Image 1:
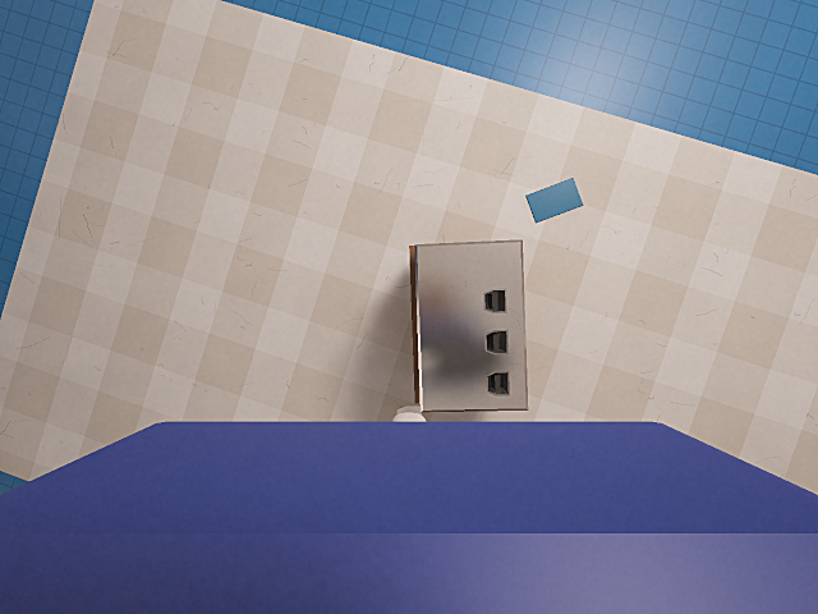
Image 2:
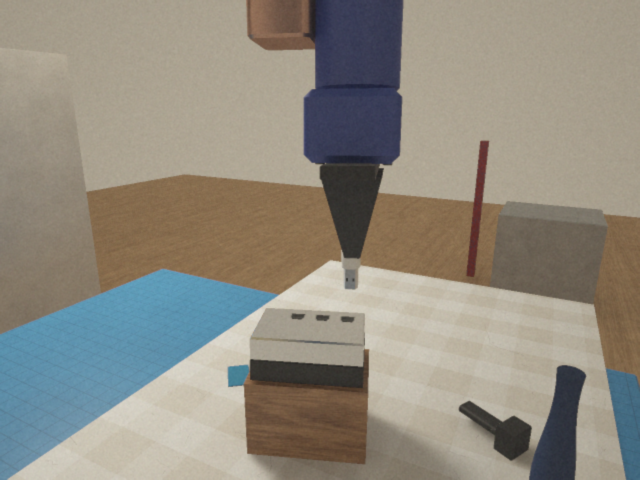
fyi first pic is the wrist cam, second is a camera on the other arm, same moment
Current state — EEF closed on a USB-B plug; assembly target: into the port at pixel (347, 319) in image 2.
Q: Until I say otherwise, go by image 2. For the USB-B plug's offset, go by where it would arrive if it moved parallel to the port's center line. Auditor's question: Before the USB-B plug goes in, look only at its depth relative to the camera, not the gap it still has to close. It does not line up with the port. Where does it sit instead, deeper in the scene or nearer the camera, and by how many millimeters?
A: Nearer the camera, 34 mm

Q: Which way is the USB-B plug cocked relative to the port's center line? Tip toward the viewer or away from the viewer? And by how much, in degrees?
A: toward, 3.6°

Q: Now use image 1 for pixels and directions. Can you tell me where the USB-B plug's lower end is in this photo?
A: (409, 418)

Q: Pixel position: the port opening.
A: (498, 383)

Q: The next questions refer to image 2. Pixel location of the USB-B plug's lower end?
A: (350, 287)

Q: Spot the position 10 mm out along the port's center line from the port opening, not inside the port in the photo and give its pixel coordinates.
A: (347, 305)

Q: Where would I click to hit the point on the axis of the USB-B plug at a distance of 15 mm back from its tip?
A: (351, 261)

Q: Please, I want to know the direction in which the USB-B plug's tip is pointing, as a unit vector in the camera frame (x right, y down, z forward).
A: [0.00, 0.97, 0.22]

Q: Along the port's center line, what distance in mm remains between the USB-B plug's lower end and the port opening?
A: 36 mm

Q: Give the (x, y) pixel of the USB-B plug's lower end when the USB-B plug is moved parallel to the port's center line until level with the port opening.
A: (349, 345)

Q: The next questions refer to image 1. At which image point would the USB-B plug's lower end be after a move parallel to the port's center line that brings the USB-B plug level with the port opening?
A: (414, 392)

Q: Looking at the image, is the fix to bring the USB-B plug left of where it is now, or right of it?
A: The fix is to bring it right.

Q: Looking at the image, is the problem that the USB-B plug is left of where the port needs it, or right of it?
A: It's left of it.
